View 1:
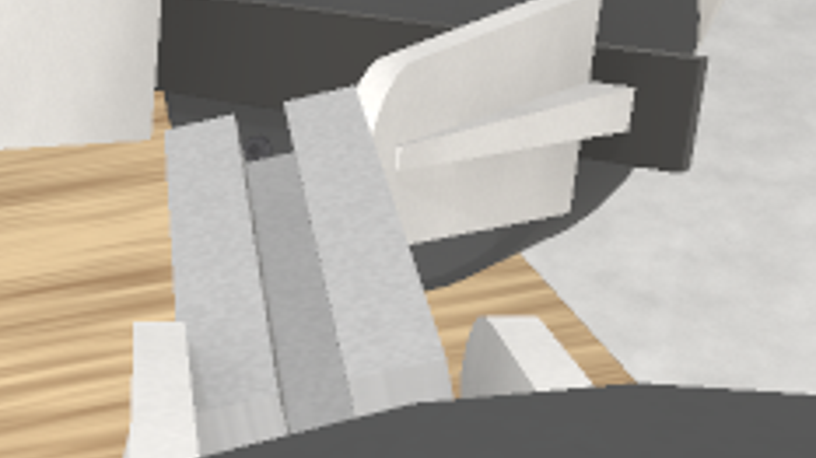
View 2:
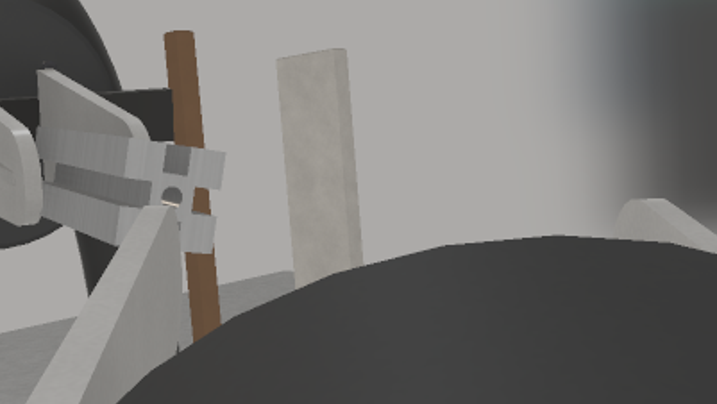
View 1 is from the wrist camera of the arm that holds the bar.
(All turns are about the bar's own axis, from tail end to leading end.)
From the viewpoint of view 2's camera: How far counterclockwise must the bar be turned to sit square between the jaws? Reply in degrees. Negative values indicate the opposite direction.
+13.2

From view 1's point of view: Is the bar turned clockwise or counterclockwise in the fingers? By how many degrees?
13.2 degrees counterclockwise

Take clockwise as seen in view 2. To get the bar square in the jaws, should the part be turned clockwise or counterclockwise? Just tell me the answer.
Counterclockwise

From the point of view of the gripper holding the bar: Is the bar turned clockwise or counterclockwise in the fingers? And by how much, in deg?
13.2 degrees counterclockwise

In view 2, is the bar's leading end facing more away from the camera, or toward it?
Toward
